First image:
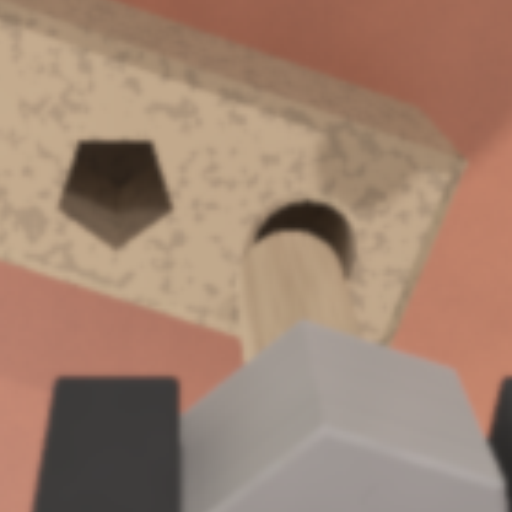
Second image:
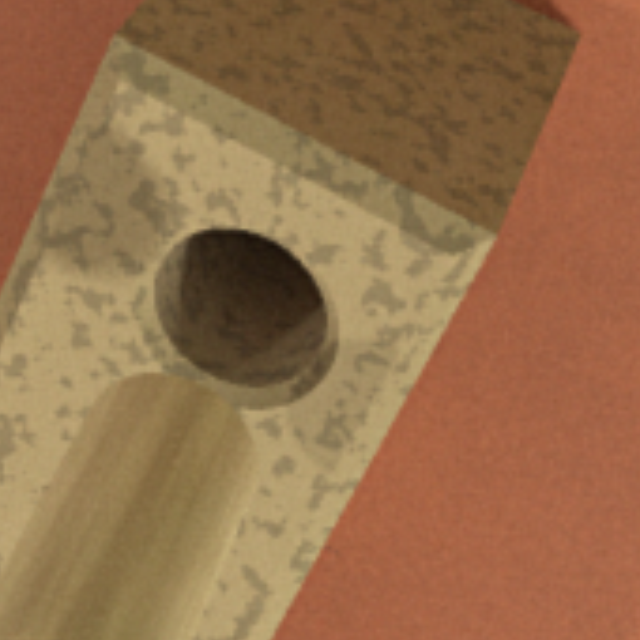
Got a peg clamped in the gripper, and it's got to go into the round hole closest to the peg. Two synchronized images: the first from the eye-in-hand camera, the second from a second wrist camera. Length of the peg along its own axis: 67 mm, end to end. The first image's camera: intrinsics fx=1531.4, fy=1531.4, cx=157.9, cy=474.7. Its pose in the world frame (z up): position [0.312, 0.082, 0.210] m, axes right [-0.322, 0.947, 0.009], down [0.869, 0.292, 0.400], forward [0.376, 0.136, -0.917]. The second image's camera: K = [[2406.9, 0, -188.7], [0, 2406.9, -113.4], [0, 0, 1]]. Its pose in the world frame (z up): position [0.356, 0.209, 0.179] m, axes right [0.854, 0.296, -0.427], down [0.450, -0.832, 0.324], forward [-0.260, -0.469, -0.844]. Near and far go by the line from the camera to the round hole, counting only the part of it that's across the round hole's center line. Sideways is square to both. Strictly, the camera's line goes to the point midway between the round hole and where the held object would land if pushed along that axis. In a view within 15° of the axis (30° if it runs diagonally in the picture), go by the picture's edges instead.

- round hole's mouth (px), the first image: (306, 254)
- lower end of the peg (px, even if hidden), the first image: (288, 280)
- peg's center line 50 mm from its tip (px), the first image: (329, 482)
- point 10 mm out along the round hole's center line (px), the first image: (314, 278)
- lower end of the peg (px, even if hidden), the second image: (175, 442)
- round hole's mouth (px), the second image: (234, 315)
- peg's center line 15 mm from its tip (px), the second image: (109, 579)
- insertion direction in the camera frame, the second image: [0.43, -0.32, 0.84]
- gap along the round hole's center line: 11.9 mm
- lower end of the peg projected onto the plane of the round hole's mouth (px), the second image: (226, 352)
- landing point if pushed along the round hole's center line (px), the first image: (279, 251)

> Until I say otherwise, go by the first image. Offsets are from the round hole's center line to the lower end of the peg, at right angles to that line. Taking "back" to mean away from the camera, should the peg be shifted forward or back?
back

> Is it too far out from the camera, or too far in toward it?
Too far in toward the camera, 1.4 mm.

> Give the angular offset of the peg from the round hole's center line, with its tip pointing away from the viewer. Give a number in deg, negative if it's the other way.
-2
